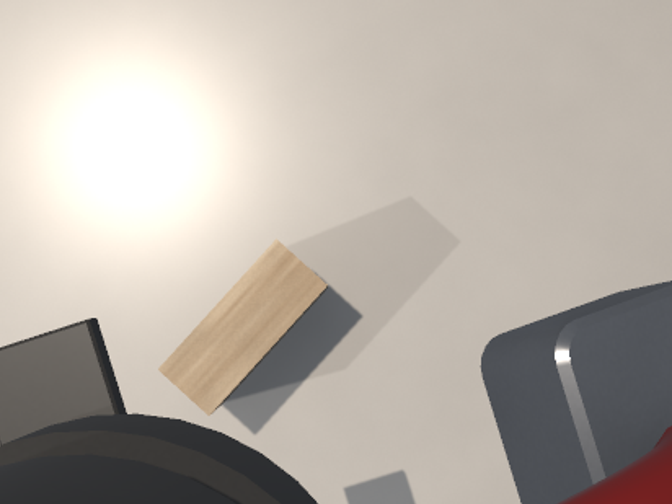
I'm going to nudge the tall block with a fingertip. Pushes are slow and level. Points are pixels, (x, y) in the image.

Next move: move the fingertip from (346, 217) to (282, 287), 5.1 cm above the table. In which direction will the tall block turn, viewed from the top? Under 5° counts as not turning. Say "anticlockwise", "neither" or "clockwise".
neither
